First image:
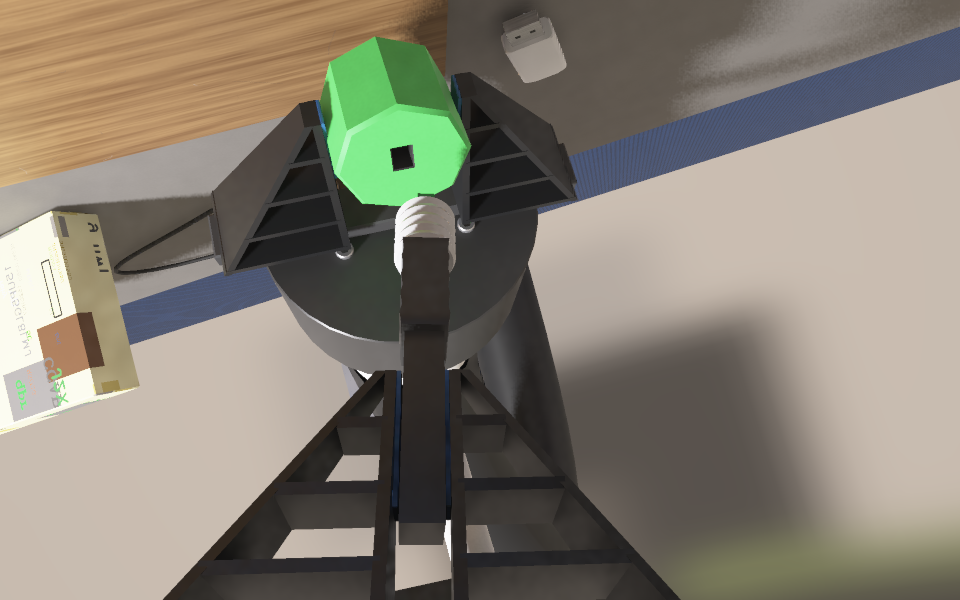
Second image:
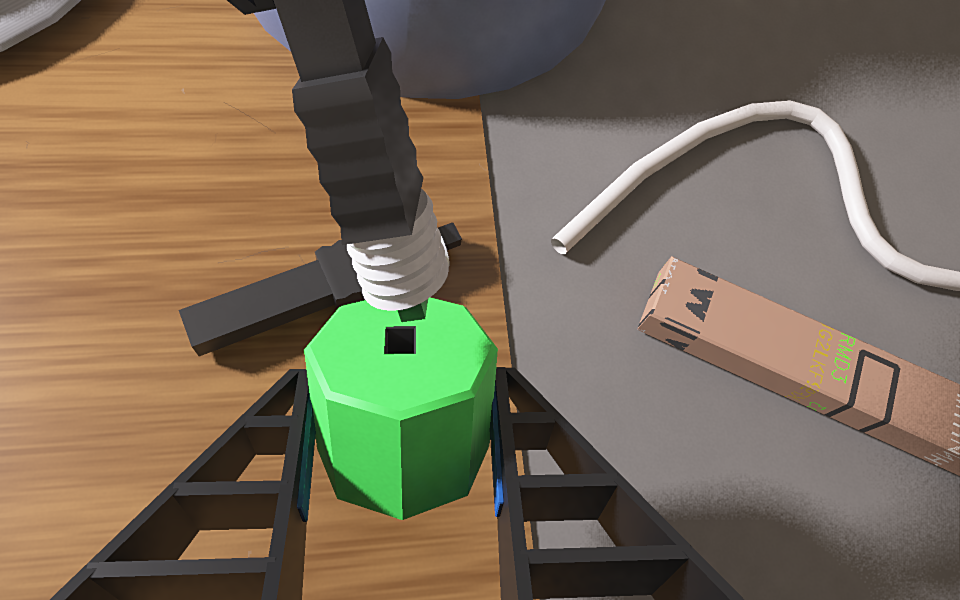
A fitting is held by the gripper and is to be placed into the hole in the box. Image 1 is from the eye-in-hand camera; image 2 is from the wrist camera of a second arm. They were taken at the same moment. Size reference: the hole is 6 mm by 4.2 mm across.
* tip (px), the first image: (425, 202)
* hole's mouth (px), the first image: (402, 158)
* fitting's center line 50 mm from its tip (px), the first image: (422, 423)
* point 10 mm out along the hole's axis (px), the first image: (413, 192)
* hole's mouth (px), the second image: (400, 339)
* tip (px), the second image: (415, 309)
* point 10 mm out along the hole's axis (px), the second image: (399, 286)
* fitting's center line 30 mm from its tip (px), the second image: (353, 105)
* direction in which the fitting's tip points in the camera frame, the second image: [0.19, 0.79, 0.58]
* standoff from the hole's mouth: 9 mm
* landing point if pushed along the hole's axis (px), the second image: (415, 359)
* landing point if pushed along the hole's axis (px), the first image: (415, 171)
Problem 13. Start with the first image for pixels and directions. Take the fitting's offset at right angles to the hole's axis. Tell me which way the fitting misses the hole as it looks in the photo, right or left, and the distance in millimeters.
Right, 2 millimeters
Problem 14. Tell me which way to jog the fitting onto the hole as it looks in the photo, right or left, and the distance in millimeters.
Left, 2 millimeters
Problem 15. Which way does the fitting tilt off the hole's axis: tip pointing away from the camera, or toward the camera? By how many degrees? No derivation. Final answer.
away, 4 deg
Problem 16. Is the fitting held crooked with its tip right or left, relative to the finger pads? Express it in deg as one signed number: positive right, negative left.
0
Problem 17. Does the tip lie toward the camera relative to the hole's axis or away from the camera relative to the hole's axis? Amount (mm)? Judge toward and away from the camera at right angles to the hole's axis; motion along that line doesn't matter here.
away, 5 mm
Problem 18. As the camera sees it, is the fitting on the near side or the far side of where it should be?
the far side
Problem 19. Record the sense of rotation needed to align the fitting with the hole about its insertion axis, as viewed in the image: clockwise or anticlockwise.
anticlockwise
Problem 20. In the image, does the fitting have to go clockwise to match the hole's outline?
No.
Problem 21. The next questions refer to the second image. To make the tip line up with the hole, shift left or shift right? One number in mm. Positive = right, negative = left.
-2
